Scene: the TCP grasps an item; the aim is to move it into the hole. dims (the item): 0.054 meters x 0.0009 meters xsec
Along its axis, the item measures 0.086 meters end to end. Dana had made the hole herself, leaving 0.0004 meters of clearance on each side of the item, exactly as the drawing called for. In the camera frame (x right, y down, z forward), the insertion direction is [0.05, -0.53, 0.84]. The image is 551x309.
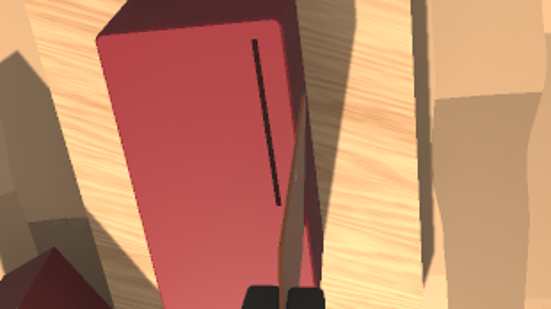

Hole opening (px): (267, 127)
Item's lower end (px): (303, 171)
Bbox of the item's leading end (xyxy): [300, 93, 305, 242]
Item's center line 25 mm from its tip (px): (298, 212)
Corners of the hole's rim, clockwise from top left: (251, 41), (257, 41), (281, 203), (276, 204)
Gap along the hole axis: 2.9 mm
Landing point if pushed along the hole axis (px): (303, 167)
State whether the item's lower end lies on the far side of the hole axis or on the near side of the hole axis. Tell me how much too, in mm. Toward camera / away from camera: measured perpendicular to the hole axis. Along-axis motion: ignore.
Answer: 11.3 mm to the far side
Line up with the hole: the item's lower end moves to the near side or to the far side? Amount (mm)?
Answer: 11.3 mm to the near side
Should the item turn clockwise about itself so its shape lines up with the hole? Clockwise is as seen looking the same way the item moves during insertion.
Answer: No
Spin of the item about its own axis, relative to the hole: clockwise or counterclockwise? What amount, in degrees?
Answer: 7° clockwise
